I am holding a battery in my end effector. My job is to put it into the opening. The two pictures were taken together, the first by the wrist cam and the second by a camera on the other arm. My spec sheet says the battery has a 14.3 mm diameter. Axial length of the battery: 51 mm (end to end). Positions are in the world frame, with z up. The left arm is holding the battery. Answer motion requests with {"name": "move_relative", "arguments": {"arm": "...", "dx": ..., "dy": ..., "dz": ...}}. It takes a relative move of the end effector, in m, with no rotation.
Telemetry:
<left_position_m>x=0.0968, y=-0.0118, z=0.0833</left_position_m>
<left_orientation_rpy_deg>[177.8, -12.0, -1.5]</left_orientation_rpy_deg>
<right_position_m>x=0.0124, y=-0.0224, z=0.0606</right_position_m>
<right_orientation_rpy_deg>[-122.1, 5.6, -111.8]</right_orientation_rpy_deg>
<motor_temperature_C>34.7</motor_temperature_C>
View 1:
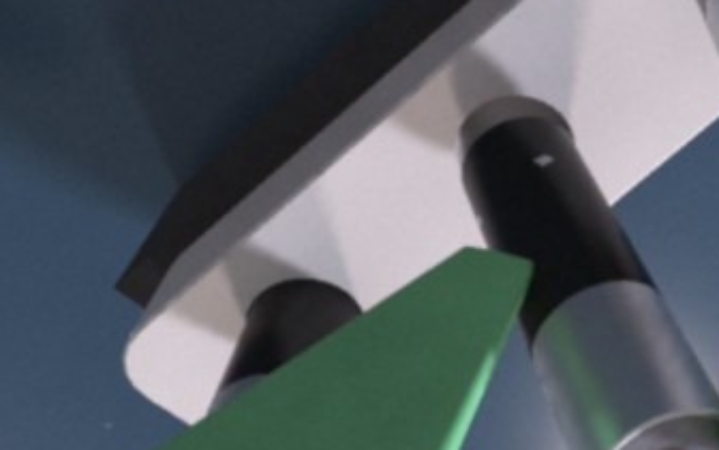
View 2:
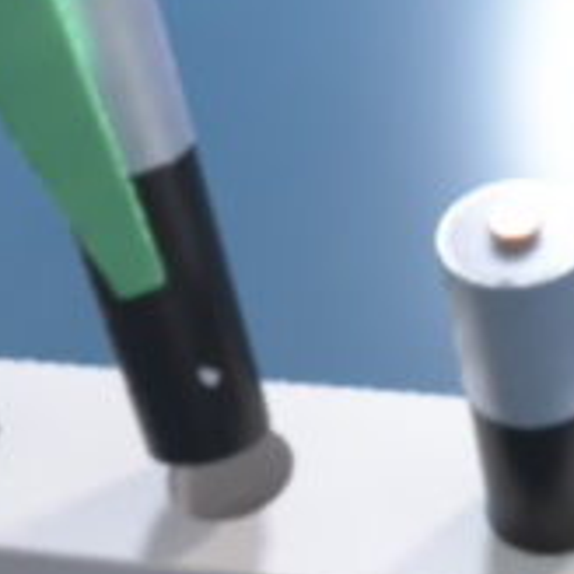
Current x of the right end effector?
0.0124
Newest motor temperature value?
34.7 C
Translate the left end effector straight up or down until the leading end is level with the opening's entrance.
{"name": "move_relative", "arguments": {"arm": "left", "dx": 0.0000, "dy": 0.0000, "dz": -0.0059}}
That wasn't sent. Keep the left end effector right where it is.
{"name": "move_relative", "arguments": {"arm": "left", "dx": 0.0000, "dy": 0.0000, "dz": 0.0000}}
